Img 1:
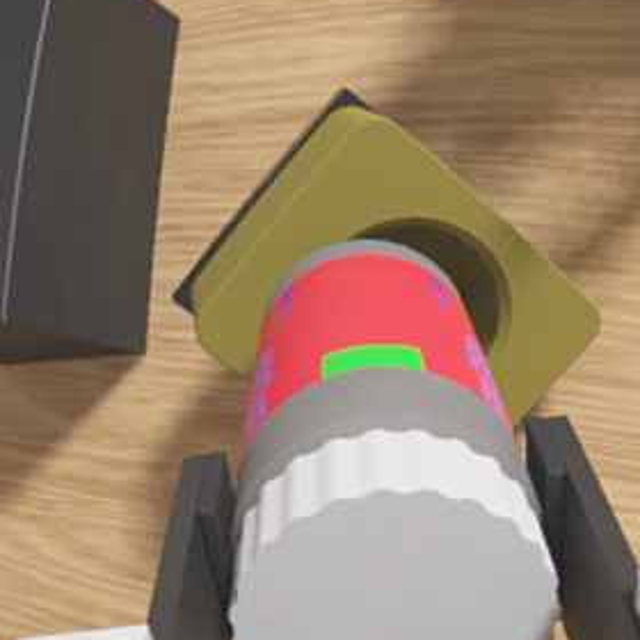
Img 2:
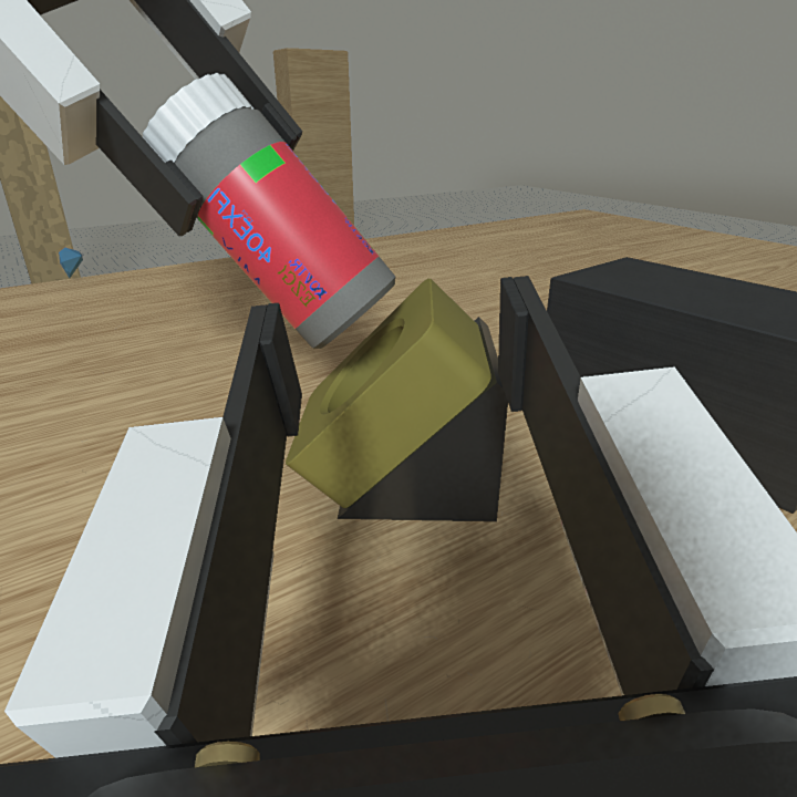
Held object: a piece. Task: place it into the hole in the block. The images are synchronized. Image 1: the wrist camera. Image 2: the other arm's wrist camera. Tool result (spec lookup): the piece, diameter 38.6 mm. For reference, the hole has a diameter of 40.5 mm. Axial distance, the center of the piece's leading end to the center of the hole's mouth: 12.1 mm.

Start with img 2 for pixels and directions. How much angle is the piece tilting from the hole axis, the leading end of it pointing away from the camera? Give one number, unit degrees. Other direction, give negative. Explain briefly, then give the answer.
If it were straight, the piece would be seen about 81° from end-on
It's seen about 88° from end-on
Its tail end leans 88 - 81 = 7° farther from the camera, so its leading end points closer to the camera
Answer: -7
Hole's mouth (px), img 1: (409, 322)
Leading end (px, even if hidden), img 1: (364, 334)
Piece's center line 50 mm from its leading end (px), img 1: (379, 469)
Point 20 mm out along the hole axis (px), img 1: (436, 356)
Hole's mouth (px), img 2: (361, 365)
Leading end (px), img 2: (357, 316)
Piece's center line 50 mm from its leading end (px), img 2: (259, 202)
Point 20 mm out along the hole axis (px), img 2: (318, 328)
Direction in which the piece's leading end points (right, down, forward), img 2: [0.64, 0.74, 0.20]
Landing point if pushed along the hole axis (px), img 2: (382, 339)
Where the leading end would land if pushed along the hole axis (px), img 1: (351, 315)
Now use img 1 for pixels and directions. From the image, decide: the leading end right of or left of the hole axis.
Left
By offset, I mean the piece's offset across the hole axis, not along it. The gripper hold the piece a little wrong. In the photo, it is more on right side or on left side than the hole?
Left side
